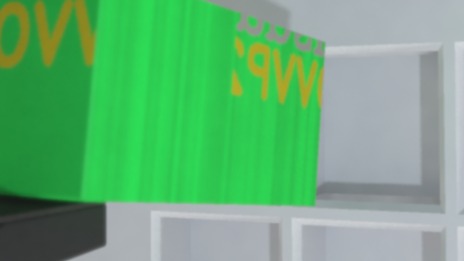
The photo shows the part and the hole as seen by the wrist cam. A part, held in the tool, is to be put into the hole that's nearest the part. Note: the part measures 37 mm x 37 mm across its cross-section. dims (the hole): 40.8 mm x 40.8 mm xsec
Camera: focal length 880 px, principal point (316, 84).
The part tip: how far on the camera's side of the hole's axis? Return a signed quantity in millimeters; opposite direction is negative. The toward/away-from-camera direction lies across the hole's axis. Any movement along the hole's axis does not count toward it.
-11.8
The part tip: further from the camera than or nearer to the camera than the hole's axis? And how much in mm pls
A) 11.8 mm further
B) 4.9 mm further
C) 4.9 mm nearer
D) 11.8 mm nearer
A
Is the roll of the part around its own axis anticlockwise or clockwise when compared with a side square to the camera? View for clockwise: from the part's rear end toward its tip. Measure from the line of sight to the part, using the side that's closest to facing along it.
anticlockwise
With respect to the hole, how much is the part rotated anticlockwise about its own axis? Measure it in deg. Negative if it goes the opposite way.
-1
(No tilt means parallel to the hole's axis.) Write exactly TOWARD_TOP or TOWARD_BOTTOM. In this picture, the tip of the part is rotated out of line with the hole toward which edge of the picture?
TOWARD_BOTTOM
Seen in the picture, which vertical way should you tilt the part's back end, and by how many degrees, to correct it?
Down, 7°
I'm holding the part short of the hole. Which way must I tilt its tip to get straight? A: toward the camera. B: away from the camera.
B
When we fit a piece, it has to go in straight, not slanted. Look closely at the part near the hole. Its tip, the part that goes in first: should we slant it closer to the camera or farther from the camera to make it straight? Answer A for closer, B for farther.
B
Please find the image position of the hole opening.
(364, 127)
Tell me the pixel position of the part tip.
(253, 122)
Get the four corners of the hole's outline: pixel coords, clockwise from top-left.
(296, 55), (435, 50), (438, 205), (297, 199)
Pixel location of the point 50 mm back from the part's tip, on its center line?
(103, 97)
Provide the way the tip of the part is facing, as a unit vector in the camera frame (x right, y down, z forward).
[0.50, 0.13, 0.86]
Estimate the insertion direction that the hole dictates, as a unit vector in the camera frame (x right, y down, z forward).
[0.42, 0.01, 0.91]
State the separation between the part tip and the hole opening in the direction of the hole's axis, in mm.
40.6 mm
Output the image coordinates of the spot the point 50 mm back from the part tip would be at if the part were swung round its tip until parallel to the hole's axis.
(122, 129)
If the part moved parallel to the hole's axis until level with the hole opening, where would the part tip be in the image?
(324, 117)
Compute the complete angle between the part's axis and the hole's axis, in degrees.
9°
